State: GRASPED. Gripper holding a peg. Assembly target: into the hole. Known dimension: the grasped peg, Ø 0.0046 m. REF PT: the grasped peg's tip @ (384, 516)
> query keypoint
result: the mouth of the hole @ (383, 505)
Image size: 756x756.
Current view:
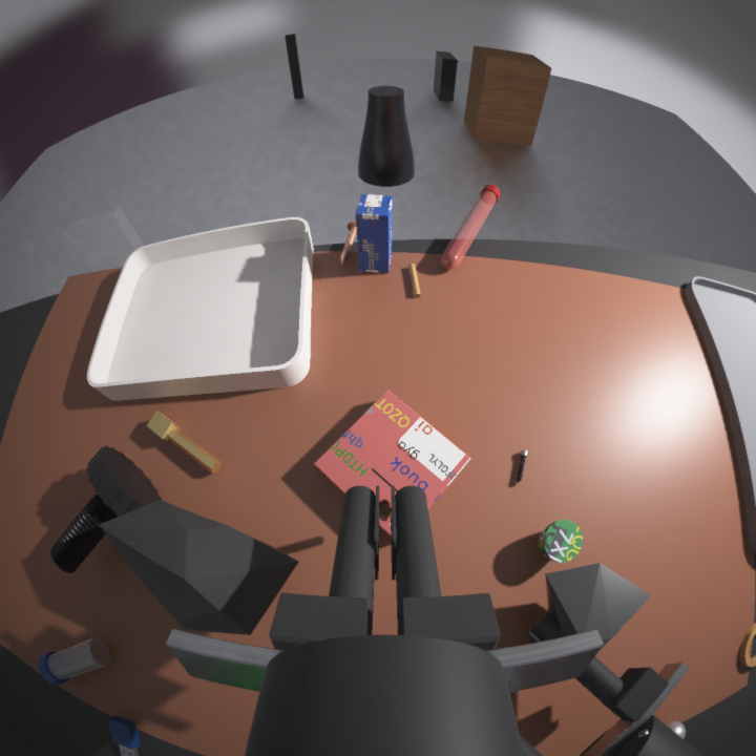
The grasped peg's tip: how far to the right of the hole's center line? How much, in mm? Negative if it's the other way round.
0.5
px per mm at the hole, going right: 2.1
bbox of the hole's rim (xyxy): [378, 499, 389, 510]
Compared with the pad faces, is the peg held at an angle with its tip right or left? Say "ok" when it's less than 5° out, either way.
ok
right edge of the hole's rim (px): (389, 505)
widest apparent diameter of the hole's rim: 11 px
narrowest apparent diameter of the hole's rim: 10 px
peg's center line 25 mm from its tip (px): (385, 511)
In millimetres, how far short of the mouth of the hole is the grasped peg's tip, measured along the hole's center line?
Hard to tell from nearly end-on: roughly 4 to 24 mm. A look from the side would settle it.
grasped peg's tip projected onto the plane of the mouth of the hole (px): (384, 517)
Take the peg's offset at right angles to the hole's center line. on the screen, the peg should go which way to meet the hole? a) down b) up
b
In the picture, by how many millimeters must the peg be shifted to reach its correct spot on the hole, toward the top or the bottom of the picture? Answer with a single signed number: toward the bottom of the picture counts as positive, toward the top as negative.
-6.4 mm
